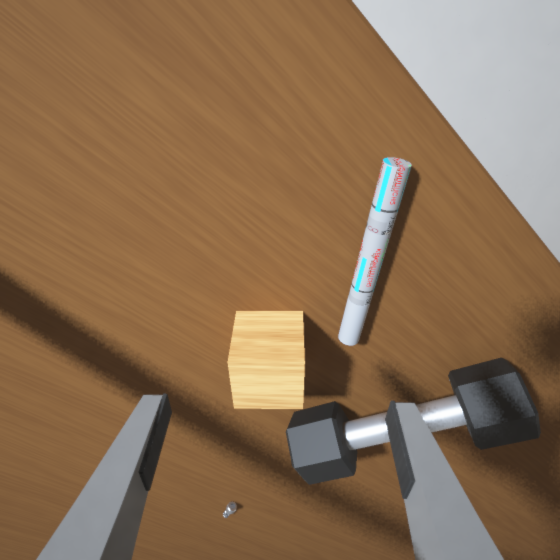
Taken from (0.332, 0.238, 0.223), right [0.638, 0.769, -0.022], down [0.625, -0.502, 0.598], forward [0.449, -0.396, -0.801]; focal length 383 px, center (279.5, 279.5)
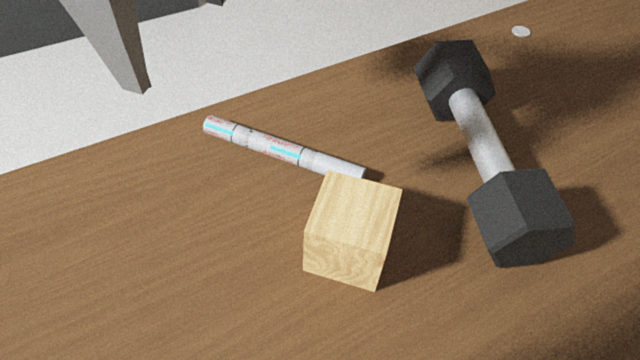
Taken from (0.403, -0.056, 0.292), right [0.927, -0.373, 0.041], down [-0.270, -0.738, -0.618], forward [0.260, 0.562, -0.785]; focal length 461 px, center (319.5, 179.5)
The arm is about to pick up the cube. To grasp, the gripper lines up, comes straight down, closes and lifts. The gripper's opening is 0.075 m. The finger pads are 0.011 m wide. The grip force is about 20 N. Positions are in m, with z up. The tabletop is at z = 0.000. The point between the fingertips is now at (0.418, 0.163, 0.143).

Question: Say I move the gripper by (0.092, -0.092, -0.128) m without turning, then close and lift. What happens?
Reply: It's held firmly, and lifts cleanly.

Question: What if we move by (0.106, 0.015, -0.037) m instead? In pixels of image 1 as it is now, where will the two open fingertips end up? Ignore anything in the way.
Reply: (359, 429) and (501, 433)

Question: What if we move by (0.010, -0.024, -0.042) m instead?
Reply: (176, 355) and (336, 359)
